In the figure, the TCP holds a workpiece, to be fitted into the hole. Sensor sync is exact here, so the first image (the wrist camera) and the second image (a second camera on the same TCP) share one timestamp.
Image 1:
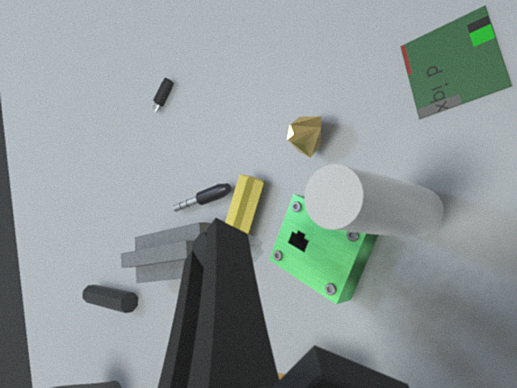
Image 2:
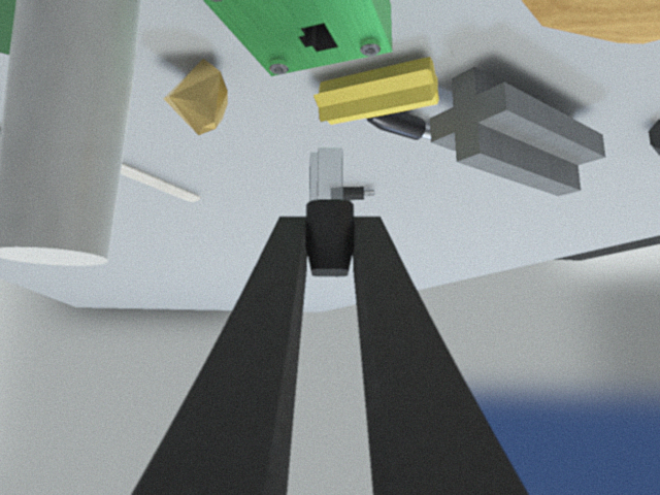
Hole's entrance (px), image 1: [298, 241]
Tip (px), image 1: [253, 247]
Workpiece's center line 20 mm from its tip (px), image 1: [224, 249]
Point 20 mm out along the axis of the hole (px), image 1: [276, 242]
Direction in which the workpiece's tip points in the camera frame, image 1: [0.62, 0.10, 0.78]
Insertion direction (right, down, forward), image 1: [0.63, 0.10, 0.77]
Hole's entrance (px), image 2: [320, 38]
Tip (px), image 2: [330, 155]
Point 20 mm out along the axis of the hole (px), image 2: [319, 100]
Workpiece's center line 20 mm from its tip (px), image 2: [330, 226]
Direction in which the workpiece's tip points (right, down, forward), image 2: [0.00, -0.97, 0.22]
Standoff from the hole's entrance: 37 mm
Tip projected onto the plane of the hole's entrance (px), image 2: [330, 36]
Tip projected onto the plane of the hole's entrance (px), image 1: [295, 246]

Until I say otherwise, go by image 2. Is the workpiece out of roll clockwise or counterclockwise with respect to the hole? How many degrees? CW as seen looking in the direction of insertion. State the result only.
20° clockwise

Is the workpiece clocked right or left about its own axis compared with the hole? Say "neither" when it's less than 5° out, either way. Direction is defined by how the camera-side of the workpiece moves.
Right

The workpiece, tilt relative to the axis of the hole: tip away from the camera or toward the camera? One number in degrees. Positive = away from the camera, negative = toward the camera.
1

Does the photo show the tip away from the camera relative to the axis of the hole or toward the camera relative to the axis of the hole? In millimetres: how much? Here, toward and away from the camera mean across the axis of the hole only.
1 mm toward

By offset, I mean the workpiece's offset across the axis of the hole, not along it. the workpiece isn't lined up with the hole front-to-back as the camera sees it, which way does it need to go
back, away from the camera

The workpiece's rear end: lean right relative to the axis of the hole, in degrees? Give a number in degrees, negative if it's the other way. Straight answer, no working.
0

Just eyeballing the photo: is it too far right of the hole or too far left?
It's too far right.
